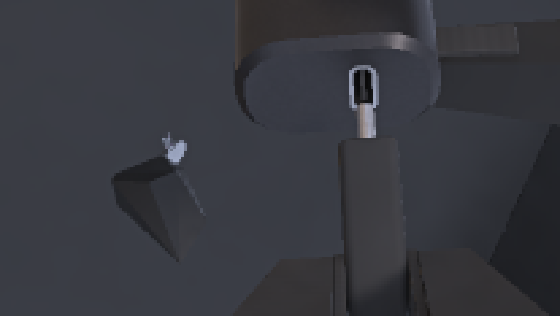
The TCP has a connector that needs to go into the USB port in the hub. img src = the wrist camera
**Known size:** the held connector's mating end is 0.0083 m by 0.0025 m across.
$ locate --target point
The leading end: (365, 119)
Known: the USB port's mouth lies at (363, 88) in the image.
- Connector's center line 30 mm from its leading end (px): (378, 307)
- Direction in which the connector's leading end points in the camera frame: [0.00, -0.88, 0.48]
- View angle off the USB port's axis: 47.1°
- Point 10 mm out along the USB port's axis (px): (367, 141)
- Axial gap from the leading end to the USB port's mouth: 6 mm
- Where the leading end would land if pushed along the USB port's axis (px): (362, 88)
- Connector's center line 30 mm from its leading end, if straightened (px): (378, 295)
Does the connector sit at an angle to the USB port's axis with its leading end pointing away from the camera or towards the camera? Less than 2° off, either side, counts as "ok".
Towards
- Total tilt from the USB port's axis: 5.7°
